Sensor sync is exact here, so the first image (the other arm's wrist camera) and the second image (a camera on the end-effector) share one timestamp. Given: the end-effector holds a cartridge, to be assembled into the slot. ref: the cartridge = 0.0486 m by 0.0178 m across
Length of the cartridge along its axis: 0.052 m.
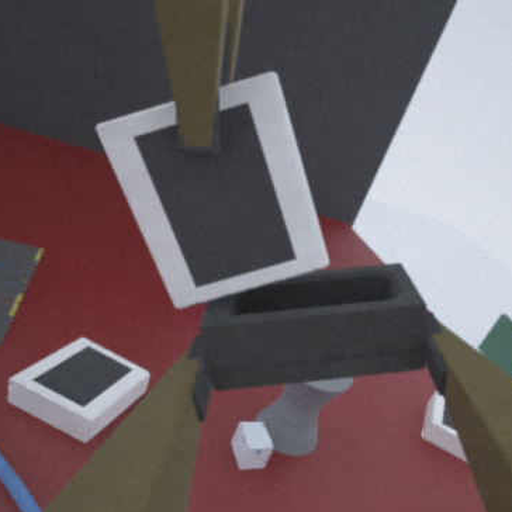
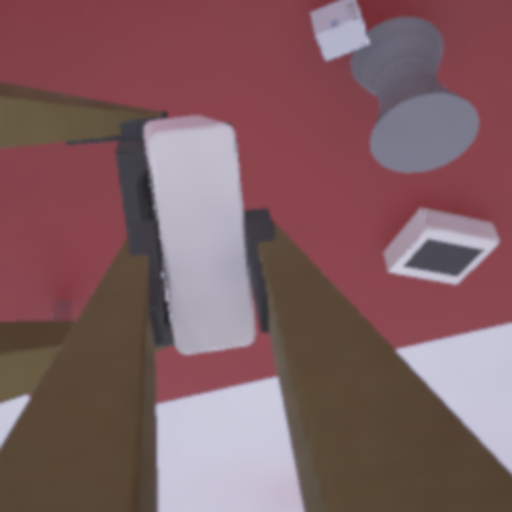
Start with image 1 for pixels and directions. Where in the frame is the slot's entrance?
[311, 290]
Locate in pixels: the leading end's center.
[254, 280]
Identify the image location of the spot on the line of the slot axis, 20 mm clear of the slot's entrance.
[304, 229]
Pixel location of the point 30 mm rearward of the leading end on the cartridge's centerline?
[219, 184]
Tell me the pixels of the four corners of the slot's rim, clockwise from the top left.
[231, 285], [386, 270], [400, 296], [223, 314]
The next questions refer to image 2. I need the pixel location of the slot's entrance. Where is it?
[187, 251]
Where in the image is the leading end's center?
[184, 203]
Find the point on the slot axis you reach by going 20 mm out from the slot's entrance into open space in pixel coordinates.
[189, 281]
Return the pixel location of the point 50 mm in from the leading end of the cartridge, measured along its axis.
[203, 241]
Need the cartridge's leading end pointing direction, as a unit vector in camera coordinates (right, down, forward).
[-0.11, -0.19, 0.97]
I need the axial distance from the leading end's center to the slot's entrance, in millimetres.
5.0 mm
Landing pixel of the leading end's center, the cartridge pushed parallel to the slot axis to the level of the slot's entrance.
[184, 197]
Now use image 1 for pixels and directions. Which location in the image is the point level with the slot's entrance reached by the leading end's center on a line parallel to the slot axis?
[256, 294]
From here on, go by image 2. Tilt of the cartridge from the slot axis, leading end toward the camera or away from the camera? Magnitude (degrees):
away, 11°
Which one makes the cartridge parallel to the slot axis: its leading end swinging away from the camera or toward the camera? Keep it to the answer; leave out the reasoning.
toward
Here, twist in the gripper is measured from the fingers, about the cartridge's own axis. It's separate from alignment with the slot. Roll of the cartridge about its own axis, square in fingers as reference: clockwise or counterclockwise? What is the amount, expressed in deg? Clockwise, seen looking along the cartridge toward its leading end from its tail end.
counterclockwise, 1°
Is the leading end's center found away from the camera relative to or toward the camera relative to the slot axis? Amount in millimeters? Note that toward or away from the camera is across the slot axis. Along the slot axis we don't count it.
toward, 17.5 mm
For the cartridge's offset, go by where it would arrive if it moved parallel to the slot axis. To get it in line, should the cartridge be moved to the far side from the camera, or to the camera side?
To the far side from the camera, 17.5 mm.
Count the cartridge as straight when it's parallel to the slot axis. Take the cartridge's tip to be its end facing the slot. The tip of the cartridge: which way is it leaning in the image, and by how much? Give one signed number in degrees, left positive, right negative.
4°
